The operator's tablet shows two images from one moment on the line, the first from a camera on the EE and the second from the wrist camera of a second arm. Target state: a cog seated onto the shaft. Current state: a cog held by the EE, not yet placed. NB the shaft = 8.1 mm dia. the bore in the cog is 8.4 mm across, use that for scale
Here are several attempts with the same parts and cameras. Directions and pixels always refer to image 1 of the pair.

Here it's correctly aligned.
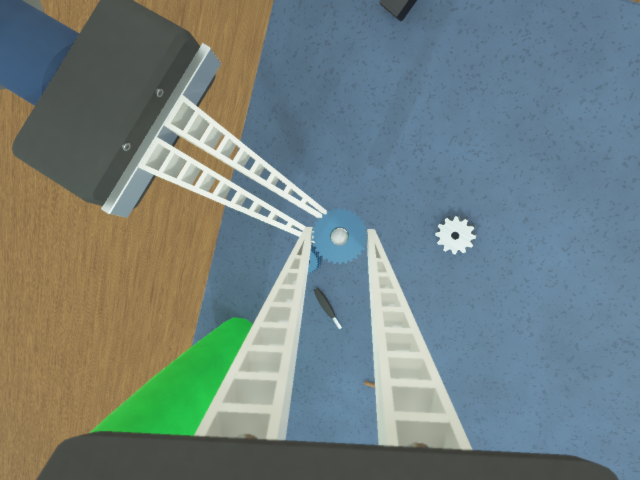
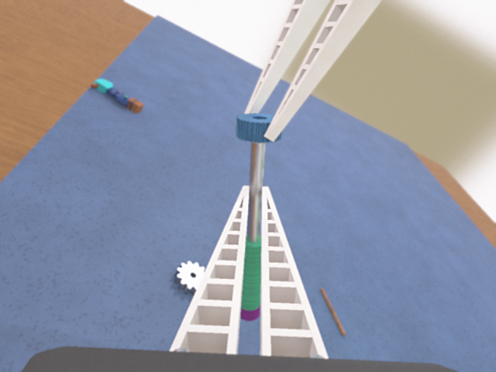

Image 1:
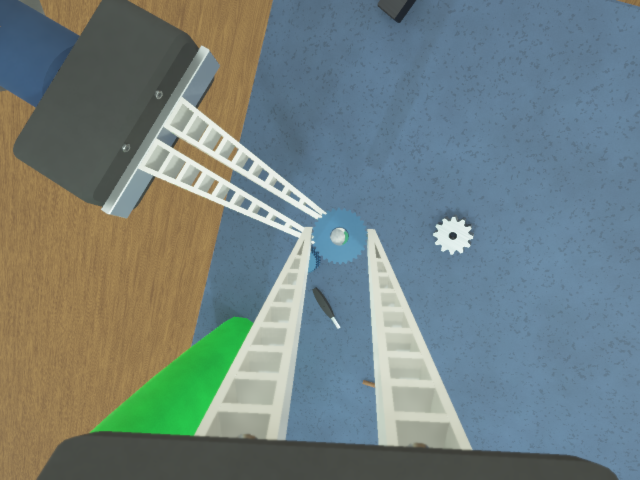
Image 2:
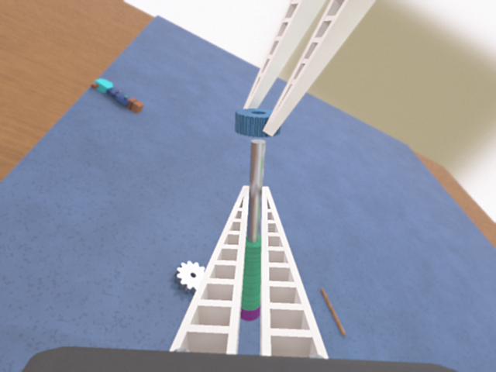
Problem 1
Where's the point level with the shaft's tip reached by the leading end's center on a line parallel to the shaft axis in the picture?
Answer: [339, 237]

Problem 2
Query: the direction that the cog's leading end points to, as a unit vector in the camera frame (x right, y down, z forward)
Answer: [0.03, 0.01, 1.00]

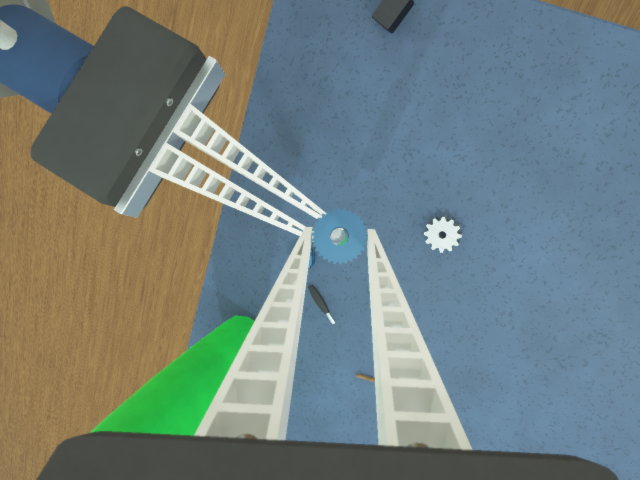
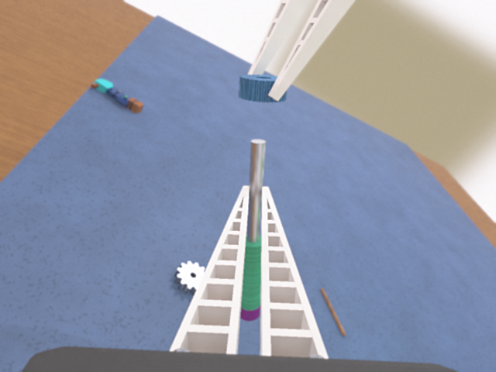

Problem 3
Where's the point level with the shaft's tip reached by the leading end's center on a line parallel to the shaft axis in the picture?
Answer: [338, 238]

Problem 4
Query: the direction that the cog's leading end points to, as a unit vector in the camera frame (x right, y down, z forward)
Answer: [0.03, 0.01, 1.00]

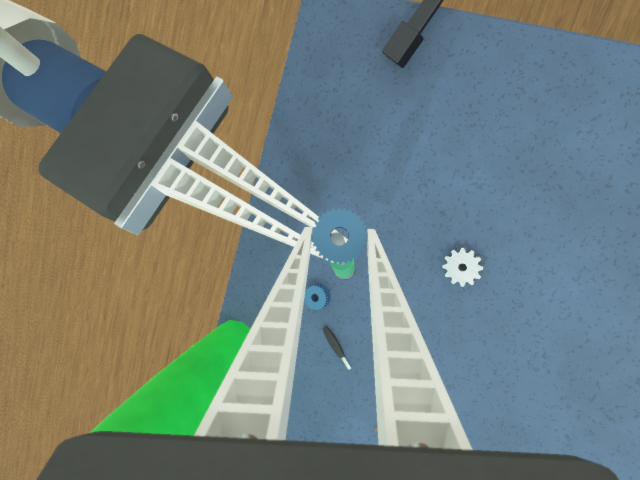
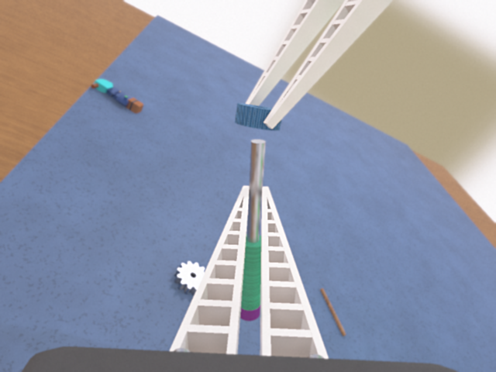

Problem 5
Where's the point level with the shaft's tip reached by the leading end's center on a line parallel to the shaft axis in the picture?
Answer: [340, 240]

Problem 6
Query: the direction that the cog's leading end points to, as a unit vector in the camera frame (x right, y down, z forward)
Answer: [0.03, 0.01, 1.00]

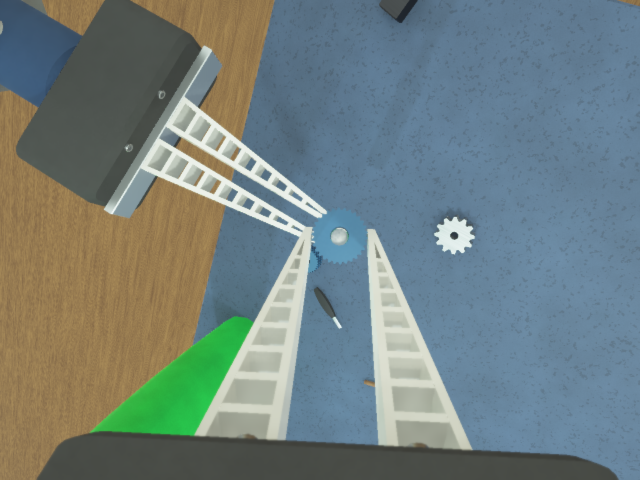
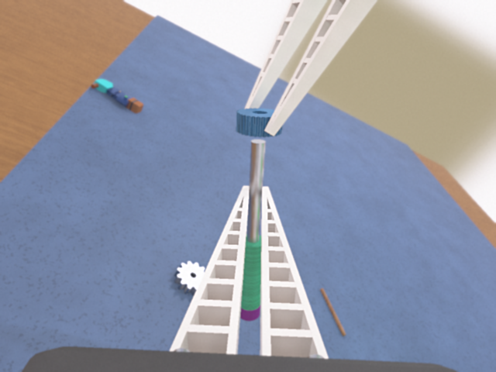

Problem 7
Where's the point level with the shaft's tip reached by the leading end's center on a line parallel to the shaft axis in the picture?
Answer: [339, 237]

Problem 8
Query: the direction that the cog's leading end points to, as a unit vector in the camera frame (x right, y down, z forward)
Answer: [0.03, 0.02, 1.00]
